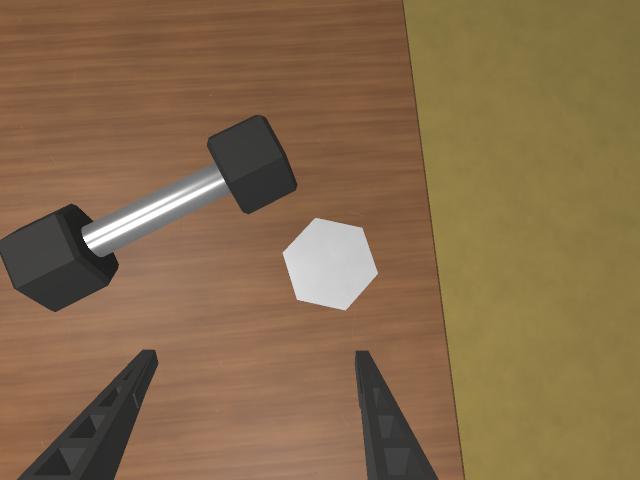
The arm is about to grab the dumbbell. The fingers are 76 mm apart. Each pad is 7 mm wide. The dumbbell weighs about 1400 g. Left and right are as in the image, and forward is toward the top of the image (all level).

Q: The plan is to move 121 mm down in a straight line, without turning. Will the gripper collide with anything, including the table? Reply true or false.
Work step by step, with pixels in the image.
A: Path of the gripper's tip: (256, 356) to (280, 336)
Height above the table: 144 mm to 23 mm
Nothing is in the way.
Answer: false
